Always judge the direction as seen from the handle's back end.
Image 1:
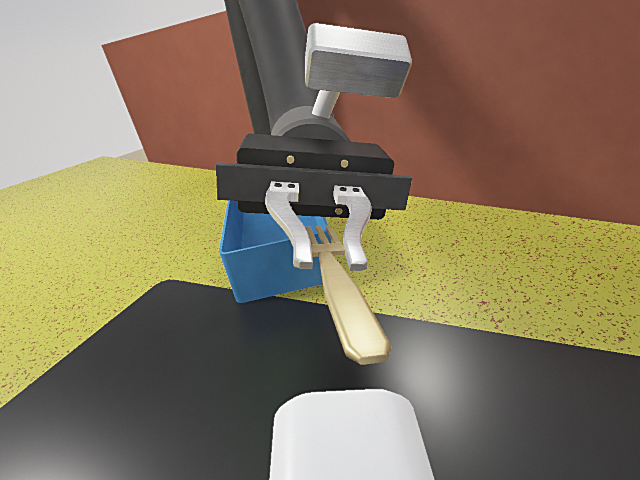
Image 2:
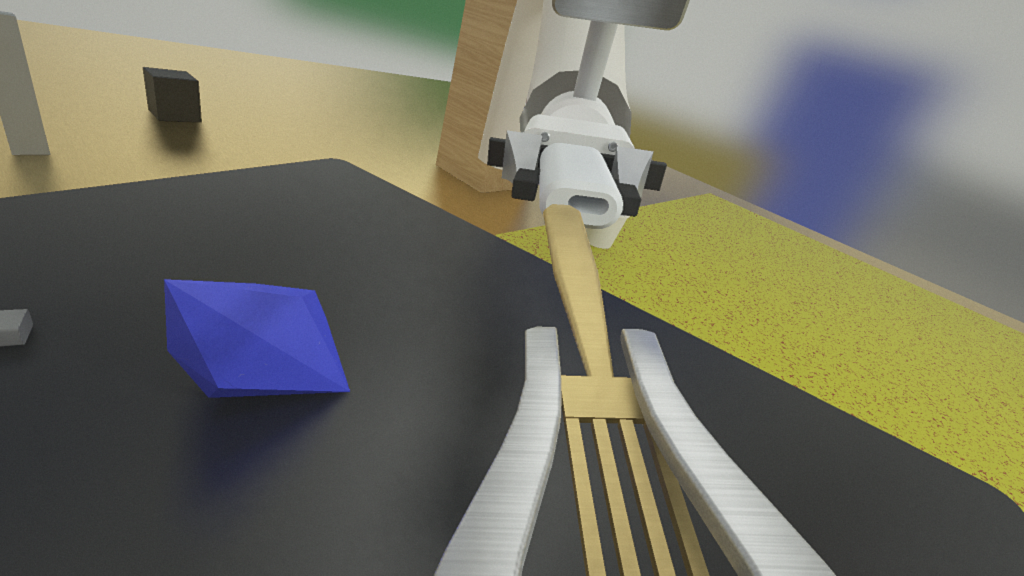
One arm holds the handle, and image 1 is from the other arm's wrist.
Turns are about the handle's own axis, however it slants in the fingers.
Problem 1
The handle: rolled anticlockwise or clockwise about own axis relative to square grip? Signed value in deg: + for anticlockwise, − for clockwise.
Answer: -5.2
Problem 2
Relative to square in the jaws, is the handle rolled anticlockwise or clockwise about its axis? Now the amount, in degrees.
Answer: 5.2° clockwise
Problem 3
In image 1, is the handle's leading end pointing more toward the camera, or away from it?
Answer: Toward
